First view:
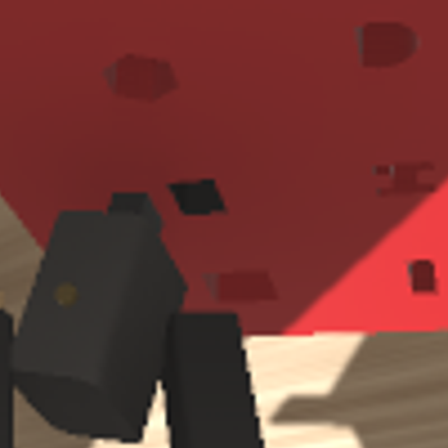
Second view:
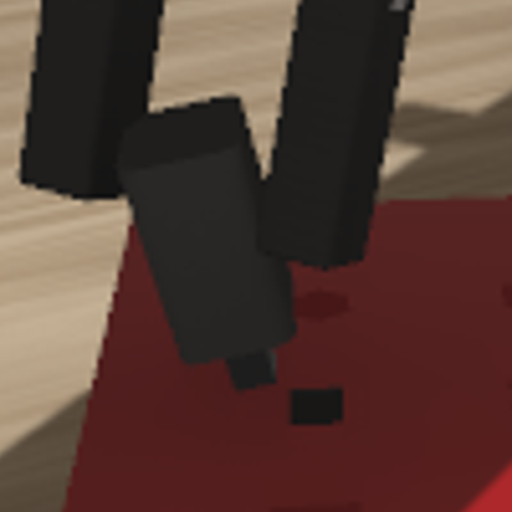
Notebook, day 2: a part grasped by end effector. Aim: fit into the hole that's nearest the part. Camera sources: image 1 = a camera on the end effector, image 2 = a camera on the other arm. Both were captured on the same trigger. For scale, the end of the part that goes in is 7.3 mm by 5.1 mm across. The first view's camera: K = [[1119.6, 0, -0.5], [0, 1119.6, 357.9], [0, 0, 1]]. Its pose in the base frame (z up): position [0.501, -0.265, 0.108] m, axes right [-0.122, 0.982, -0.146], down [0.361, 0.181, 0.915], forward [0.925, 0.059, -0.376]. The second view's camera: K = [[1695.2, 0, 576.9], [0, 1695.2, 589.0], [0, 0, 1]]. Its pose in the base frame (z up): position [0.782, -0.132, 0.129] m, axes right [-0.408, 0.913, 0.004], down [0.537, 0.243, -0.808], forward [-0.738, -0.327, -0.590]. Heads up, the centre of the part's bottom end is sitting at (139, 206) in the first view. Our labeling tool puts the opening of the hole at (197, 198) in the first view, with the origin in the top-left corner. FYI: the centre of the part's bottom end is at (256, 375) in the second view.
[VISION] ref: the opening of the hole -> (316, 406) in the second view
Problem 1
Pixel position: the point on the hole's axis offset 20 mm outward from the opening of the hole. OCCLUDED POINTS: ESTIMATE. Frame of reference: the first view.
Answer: (185, 329)
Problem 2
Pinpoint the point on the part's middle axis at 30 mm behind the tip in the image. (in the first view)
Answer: (75, 404)
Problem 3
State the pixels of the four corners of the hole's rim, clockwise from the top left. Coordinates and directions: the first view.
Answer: (168, 184), (212, 180), (226, 211), (184, 215)
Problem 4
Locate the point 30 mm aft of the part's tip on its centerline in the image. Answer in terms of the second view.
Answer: (182, 137)
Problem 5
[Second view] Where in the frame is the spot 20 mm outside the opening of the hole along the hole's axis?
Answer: (301, 253)
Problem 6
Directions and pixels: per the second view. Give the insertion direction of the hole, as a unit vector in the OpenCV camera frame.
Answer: [0.00, 0.81, 0.59]
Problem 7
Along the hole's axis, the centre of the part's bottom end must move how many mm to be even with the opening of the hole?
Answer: 2.7 mm
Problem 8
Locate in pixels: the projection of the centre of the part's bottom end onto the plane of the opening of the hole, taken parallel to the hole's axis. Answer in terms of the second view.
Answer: (258, 394)
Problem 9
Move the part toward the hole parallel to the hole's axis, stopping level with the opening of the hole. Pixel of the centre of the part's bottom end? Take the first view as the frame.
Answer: (141, 189)
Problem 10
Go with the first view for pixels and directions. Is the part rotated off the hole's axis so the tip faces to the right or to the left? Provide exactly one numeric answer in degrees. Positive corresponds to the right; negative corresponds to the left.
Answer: 10
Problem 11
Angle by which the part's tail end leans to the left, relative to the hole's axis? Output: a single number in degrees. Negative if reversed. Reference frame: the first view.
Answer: 10
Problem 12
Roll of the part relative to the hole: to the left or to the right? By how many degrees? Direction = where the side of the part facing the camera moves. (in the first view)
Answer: Can't tell exactly from this view: probably between 13° left and 21° right. I'd look again from closer, or from another side.
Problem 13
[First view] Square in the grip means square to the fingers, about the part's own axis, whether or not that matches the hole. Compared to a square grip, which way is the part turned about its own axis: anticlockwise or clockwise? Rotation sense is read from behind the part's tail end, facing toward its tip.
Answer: Anticlockwise
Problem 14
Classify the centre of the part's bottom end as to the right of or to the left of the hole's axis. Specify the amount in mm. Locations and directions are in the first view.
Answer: Left, 7.8 mm
